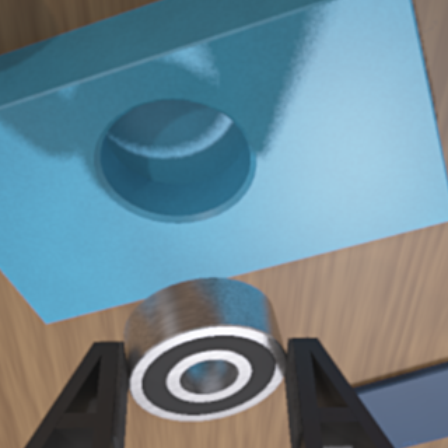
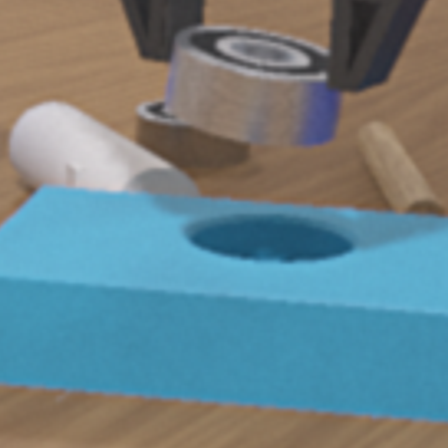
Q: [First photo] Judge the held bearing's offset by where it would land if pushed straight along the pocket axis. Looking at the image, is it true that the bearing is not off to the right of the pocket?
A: No
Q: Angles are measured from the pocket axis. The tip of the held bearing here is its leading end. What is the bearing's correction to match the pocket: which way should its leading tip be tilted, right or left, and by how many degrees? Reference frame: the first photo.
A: Right, 8.5 degrees
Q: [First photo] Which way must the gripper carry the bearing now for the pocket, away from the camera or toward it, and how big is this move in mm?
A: Toward the camera, 17.7 mm.
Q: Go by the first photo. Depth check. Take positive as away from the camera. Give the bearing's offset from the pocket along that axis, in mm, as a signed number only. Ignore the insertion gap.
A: +17.7
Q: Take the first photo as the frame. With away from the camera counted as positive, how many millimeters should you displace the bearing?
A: -17.7 mm
